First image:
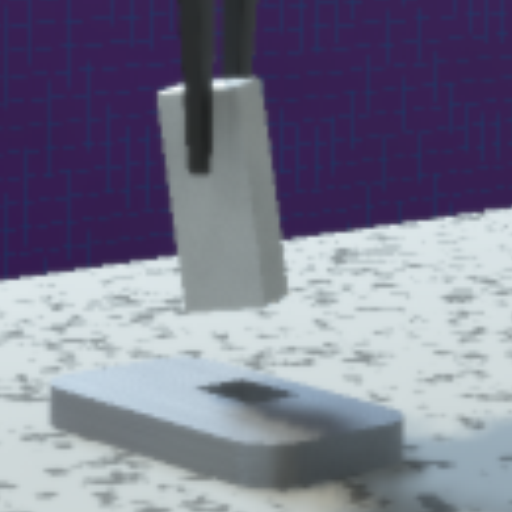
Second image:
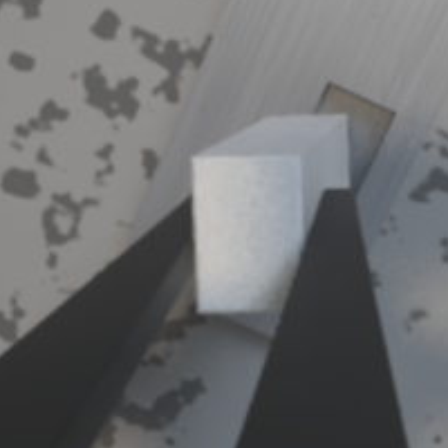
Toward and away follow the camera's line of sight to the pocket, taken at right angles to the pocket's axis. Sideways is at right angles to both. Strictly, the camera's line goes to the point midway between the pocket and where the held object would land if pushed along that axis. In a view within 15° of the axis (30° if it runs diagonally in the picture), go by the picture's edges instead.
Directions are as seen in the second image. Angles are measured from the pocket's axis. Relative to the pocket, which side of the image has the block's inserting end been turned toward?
Right
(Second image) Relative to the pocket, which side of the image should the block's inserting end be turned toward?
Left
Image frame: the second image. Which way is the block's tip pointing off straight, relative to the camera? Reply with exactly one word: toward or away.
away
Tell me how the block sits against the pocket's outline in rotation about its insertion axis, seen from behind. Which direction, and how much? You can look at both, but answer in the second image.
Counterclockwise, 27 degrees
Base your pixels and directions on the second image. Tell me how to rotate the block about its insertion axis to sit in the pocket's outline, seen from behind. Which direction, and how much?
Clockwise, 27 degrees
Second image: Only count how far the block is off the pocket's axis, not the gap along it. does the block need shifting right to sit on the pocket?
yes
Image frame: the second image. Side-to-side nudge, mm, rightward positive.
3.5 mm
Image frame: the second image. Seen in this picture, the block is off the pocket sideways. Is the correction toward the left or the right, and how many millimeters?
Toward the right, 3.5 mm
